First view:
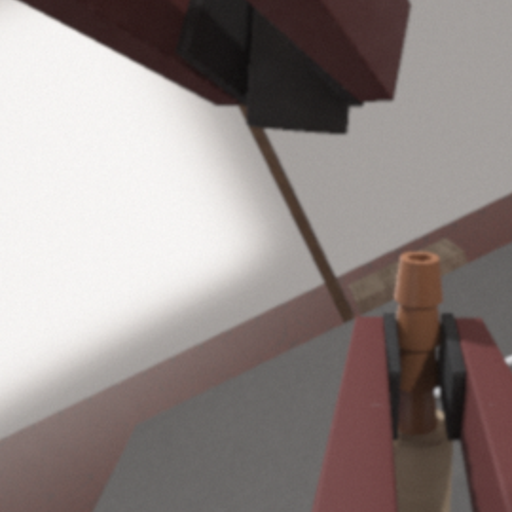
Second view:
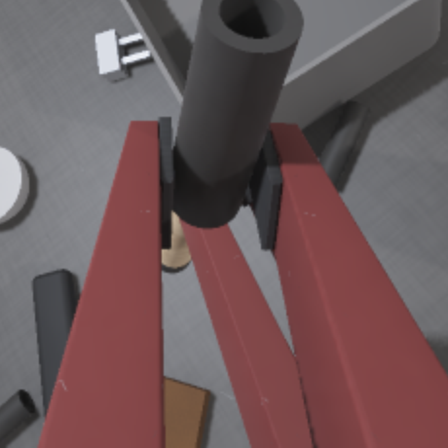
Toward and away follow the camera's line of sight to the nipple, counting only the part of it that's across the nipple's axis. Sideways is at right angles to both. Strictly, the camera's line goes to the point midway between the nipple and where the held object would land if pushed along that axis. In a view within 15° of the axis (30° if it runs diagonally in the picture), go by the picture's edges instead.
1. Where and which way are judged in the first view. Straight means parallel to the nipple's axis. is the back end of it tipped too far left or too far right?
right

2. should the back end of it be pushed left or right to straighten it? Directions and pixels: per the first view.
left

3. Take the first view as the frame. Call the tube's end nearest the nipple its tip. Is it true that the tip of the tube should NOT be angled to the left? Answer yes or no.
yes

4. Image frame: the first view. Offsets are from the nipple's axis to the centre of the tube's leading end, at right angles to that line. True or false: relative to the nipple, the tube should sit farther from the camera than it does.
True

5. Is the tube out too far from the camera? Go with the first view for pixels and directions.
No

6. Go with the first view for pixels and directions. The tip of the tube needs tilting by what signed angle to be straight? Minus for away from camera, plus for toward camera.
-9°

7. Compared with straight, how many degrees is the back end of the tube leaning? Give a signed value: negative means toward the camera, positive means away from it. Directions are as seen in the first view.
+9°

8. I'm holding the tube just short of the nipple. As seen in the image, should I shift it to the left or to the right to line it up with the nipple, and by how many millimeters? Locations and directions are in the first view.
To the right, 17 mm

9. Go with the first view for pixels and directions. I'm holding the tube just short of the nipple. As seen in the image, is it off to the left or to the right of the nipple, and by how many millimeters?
To the left, 17 mm
